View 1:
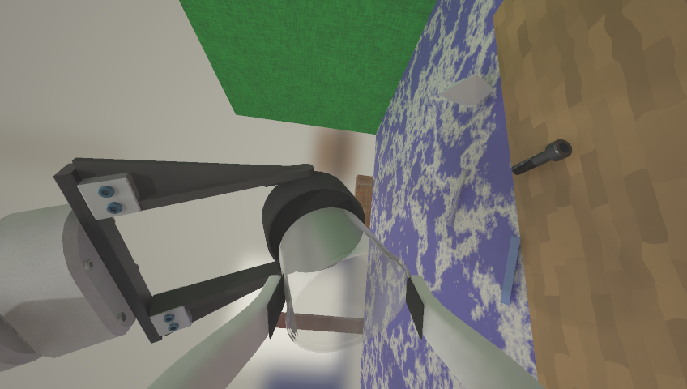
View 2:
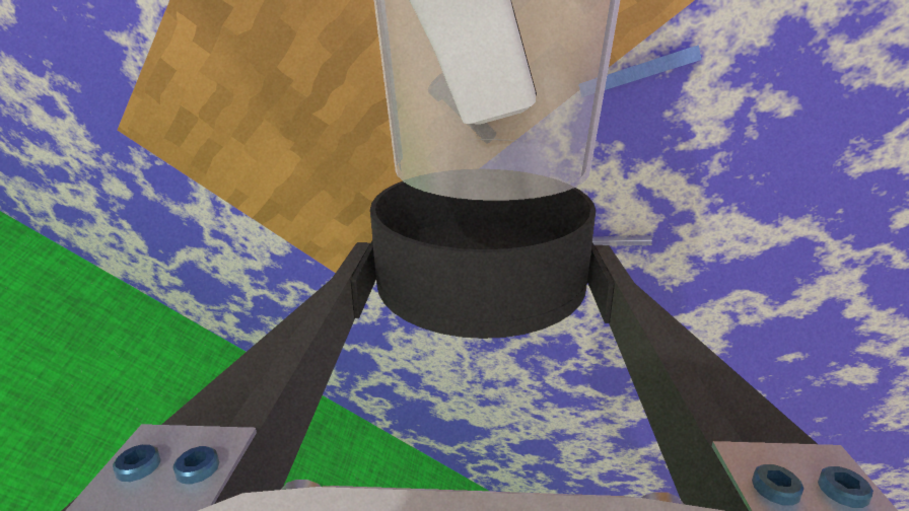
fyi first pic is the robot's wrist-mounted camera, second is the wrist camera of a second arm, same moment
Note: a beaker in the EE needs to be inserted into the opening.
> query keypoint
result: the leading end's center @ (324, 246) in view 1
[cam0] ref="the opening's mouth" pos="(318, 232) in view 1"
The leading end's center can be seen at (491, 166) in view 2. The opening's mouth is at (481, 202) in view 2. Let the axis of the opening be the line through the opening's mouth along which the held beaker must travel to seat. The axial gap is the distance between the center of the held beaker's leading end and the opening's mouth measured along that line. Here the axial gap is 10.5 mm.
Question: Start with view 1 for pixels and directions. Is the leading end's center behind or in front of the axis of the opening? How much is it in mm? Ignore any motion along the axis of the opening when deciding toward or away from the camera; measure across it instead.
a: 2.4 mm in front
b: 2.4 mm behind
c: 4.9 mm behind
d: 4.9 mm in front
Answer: b
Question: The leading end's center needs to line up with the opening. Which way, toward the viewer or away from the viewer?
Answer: toward
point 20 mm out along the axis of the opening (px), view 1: (329, 253)
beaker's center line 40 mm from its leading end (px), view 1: (350, 299)
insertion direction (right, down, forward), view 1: [-0.36, -0.45, 0.82]
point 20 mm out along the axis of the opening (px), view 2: (482, 130)
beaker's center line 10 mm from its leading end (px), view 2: (492, 128)
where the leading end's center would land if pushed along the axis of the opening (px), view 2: (490, 202)
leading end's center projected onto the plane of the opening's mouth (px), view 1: (319, 236)
